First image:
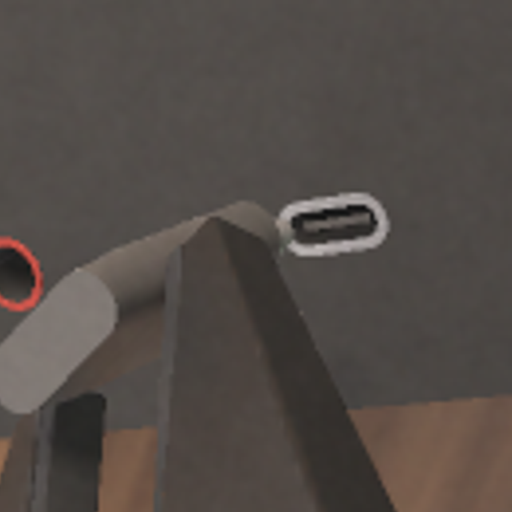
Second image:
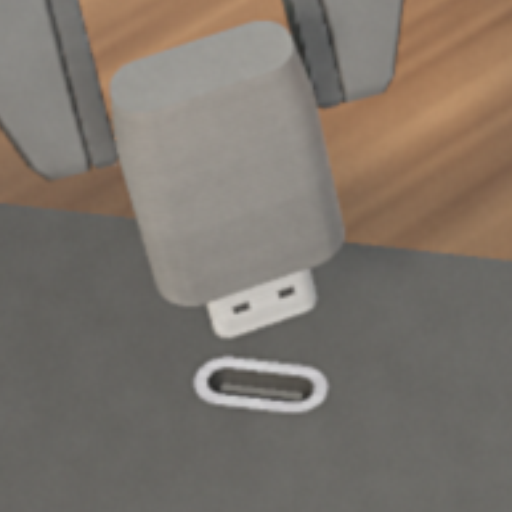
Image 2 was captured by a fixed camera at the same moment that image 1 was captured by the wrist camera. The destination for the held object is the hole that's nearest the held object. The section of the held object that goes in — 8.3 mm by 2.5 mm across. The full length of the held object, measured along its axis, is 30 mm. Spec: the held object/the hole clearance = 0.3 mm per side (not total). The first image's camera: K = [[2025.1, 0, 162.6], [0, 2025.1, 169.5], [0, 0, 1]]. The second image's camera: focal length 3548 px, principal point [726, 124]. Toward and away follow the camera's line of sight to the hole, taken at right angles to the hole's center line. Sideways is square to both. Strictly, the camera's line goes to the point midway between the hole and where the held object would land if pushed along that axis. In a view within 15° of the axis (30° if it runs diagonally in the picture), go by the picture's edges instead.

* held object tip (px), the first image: [259, 254]
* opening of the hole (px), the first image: [332, 225]
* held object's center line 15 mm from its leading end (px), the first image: [163, 295]
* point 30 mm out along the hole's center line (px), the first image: [143, 353]
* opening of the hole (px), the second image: [260, 385]
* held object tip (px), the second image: [265, 313]
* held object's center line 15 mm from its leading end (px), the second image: [235, 194]
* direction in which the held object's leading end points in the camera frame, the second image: [0.05, 0.64, 0.77]
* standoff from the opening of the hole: 9.7 mm
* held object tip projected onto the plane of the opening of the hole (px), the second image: [275, 395]
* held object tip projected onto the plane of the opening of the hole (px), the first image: [315, 217]
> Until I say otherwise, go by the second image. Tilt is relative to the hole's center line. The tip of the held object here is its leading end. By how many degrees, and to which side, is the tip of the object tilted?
5° to the right
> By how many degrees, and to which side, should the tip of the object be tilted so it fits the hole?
5° to the left
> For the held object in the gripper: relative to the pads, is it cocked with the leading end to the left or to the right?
right
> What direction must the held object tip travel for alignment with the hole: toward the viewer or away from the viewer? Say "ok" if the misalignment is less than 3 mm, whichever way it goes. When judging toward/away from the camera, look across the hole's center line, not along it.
ok
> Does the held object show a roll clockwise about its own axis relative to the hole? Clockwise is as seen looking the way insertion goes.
no
